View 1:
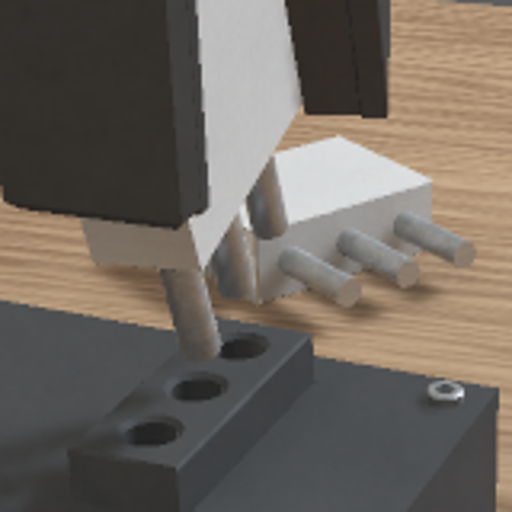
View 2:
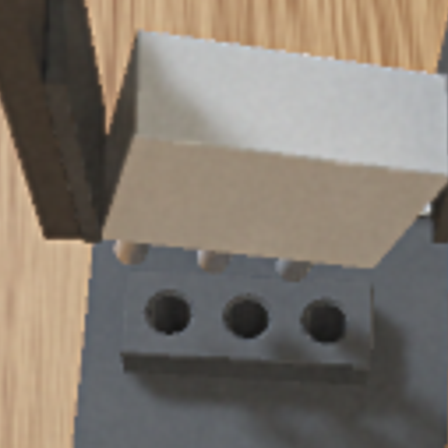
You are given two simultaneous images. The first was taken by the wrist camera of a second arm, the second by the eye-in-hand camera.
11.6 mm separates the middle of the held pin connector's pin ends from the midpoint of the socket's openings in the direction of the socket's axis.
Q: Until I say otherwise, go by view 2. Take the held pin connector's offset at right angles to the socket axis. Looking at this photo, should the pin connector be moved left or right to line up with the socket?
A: It should be moved right.

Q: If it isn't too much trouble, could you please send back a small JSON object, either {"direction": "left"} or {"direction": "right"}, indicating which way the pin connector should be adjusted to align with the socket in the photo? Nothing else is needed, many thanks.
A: {"direction": "right"}

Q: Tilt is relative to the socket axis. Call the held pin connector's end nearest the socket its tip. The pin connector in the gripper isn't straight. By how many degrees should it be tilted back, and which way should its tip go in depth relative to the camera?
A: 4°, tip toward the camera

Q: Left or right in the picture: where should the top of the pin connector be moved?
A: Left

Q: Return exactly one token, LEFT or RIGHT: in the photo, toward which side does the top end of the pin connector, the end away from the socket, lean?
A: RIGHT

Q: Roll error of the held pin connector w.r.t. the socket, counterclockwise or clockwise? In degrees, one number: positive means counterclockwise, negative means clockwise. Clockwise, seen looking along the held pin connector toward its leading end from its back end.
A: 4

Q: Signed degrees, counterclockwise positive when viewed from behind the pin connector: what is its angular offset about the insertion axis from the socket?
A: +4

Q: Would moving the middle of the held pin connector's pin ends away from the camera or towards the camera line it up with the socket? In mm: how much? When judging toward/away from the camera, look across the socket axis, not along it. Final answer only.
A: 4 mm towards

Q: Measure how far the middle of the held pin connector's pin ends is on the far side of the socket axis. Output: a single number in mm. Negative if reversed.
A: 4
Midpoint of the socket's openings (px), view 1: (196, 386)
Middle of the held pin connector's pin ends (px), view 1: (237, 287)
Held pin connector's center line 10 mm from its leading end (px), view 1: (220, 219)
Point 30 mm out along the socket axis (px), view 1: (179, 153)
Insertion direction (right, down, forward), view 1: [-0.01, 0.85, 0.53]
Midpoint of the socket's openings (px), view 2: (248, 317)
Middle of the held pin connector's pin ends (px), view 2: (212, 258)
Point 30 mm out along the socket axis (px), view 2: (248, 221)
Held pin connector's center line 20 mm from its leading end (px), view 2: (246, 198)
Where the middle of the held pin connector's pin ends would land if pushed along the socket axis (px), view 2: (214, 293)
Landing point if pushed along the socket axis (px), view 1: (242, 372)

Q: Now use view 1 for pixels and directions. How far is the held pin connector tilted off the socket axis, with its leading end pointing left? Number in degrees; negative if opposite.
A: -9
